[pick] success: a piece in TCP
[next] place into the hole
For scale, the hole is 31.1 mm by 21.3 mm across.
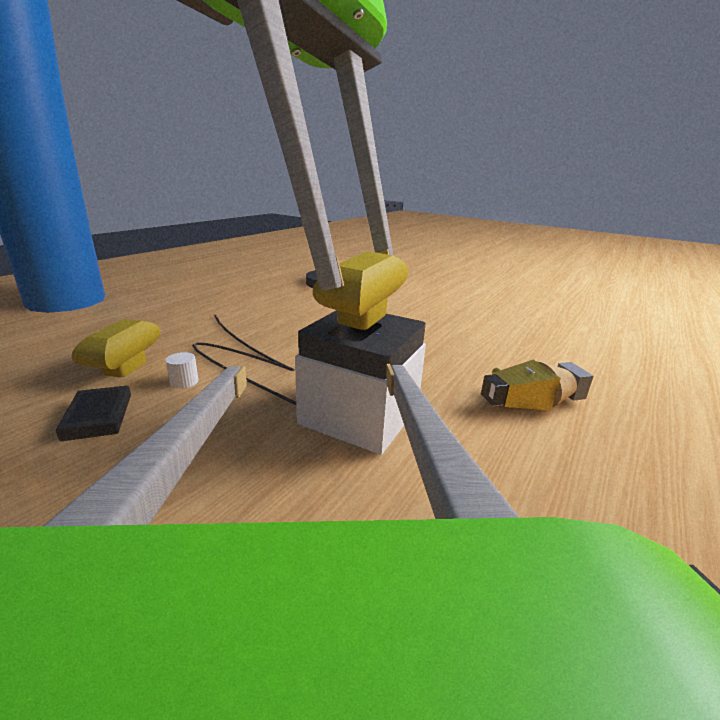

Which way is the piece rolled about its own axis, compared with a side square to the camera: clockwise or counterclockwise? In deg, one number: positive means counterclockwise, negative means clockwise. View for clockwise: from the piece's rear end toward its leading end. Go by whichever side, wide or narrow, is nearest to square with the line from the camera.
-26.5

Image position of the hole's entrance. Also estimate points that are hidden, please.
(355, 329)

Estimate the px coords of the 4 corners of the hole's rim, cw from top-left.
(324, 334), (352, 317), (385, 324), (359, 342)

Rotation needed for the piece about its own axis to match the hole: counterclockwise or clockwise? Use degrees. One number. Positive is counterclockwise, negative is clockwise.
0.0

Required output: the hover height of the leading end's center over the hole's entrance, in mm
7 mm

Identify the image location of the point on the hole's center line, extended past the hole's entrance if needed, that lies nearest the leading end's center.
(356, 316)

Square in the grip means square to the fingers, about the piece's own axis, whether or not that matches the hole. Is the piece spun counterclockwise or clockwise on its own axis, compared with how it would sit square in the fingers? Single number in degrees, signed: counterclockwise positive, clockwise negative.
-0.1

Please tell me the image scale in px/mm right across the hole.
1.8

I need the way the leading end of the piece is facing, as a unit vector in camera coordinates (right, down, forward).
[-0.04, 0.88, 0.48]

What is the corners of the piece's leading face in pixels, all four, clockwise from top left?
(336, 323), (359, 307), (386, 314), (365, 330)

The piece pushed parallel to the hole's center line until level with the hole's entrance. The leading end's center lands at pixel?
(361, 330)

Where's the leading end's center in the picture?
(362, 318)

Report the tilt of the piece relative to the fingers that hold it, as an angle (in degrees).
22.8 degrees

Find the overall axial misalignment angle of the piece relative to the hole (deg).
2.1 degrees
